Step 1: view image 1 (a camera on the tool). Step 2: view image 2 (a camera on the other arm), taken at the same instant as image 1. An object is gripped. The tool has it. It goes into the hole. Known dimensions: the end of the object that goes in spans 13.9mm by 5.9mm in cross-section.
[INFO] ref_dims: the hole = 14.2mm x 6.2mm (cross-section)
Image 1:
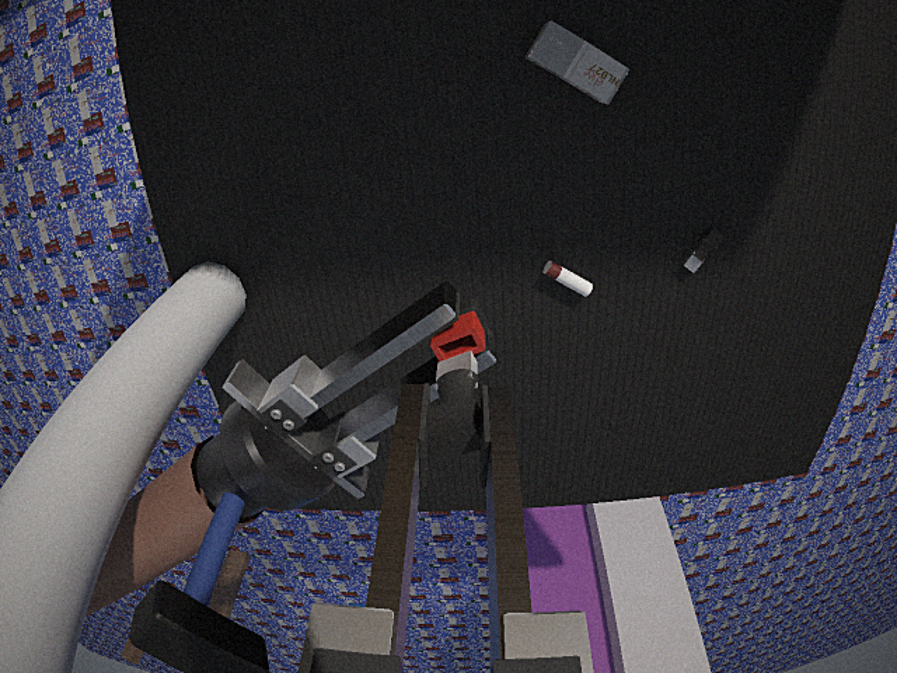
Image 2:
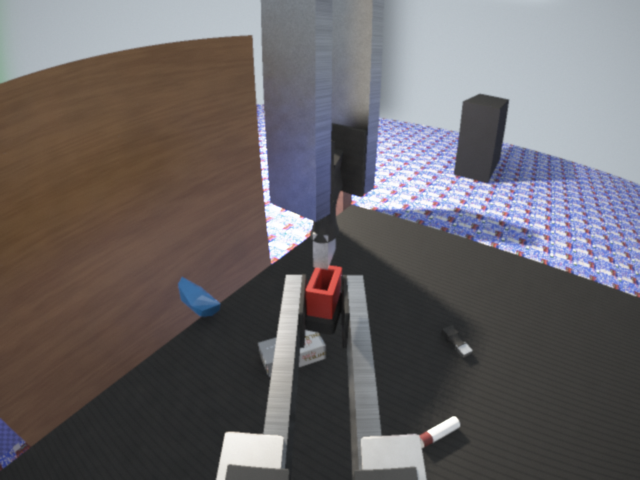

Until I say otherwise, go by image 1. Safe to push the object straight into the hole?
Yes. It's lined up and straight, so guide it straight in.
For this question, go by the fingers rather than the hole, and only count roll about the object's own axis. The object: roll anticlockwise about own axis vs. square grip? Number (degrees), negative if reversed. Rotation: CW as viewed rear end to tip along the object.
26
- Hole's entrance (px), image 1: (457, 347)
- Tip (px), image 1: (457, 362)
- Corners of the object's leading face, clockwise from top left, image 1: (438, 362), (470, 350), (476, 361), (445, 373)
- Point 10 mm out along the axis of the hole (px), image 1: (457, 361)
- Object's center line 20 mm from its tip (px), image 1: (455, 394)
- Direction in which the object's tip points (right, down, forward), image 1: [0.04, -0.53, 0.85]
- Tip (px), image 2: (324, 259)
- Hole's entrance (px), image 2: (324, 278)
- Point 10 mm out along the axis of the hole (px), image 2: (324, 259)
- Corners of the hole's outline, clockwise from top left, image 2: (321, 268), (334, 270), (327, 290), (313, 287)
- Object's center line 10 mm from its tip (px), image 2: (324, 238)
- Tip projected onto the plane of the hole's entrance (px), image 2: (324, 278)
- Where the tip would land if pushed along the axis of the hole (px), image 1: (458, 347)
